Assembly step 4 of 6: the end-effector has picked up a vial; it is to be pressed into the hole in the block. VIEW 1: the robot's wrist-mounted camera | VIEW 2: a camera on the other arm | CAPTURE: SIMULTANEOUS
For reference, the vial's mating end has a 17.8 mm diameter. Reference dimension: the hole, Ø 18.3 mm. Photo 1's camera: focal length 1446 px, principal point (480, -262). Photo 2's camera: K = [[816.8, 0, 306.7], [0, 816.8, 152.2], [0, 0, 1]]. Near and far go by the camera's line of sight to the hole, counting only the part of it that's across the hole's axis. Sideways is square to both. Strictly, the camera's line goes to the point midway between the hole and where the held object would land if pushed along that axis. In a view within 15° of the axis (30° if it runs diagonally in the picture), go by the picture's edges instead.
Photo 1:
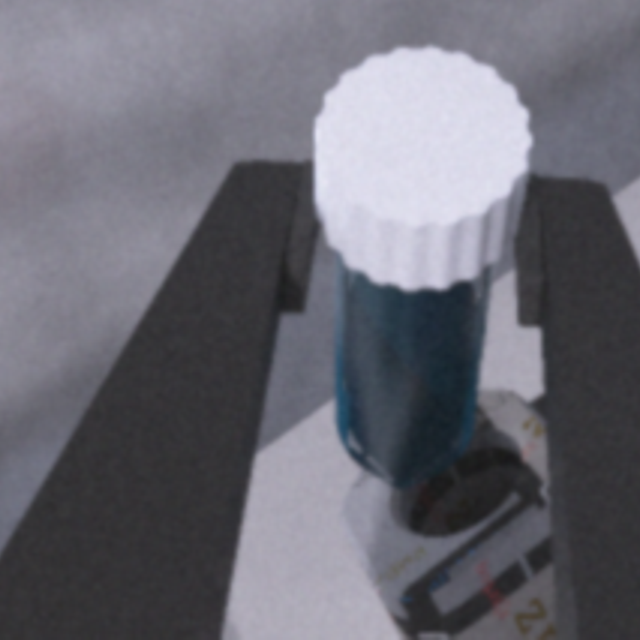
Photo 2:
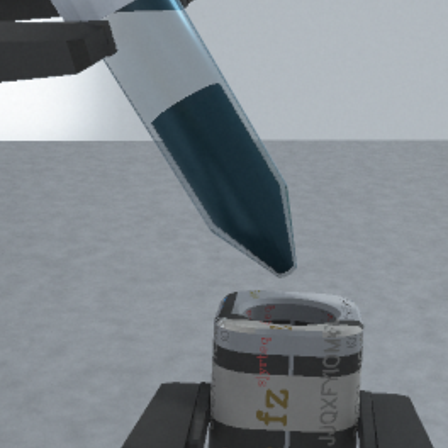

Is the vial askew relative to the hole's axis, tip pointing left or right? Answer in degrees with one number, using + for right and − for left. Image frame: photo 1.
-14
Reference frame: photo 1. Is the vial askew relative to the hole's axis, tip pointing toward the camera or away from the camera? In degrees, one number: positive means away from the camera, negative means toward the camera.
31
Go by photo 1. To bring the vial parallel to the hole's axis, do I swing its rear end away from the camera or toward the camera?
Away
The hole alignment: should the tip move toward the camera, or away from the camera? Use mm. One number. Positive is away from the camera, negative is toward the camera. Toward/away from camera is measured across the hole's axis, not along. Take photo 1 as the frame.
1.5
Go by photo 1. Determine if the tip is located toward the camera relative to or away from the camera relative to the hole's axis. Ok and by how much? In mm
1.5 mm toward
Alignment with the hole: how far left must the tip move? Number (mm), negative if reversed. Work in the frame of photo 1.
-6.3
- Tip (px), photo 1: (401, 472)
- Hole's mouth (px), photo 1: (458, 475)
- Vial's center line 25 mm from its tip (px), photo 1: (407, 373)
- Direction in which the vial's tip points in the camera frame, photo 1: [-0.06, 0.79, 0.61]
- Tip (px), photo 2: (287, 271)
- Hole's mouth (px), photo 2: (289, 310)
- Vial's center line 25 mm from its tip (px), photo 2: (225, 168)
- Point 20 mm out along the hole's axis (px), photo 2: (295, 209)
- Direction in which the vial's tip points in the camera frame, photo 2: [0.48, 0.84, 0.26]
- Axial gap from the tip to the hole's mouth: 6.4 mm
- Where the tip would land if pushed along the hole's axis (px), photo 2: (285, 302)
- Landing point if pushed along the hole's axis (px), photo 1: (420, 508)
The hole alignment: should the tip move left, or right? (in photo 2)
Right
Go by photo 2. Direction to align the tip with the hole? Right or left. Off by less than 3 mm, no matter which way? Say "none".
none
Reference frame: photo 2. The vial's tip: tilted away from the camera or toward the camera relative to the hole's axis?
Away
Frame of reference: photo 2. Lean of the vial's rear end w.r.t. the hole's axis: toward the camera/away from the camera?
Toward
